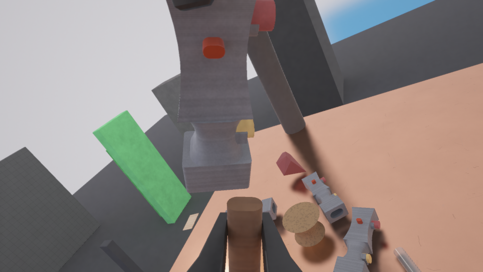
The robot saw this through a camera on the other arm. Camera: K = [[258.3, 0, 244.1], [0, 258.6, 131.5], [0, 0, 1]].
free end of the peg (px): (244, 203)
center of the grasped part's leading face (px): (217, 172)
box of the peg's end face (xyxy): [226, 196, 262, 211]
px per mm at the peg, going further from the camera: 1.4
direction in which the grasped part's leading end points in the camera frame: [-0.05, 0.74, 0.67]
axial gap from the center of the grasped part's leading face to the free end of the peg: 15.1 mm
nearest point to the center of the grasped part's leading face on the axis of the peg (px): (244, 175)
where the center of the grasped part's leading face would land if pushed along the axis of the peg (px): (218, 199)

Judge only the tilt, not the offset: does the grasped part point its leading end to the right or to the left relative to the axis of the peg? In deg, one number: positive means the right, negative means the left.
-1

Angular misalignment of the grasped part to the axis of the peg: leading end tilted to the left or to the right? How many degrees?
left, 1°

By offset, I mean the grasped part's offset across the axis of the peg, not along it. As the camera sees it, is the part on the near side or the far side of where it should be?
the far side

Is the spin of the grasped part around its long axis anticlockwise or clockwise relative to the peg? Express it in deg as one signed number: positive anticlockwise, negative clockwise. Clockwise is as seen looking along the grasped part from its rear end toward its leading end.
10

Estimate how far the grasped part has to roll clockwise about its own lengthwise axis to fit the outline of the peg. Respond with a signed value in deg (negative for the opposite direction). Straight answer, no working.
10

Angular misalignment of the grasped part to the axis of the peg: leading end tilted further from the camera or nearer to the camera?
further

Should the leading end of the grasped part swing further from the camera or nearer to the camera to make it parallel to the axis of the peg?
nearer
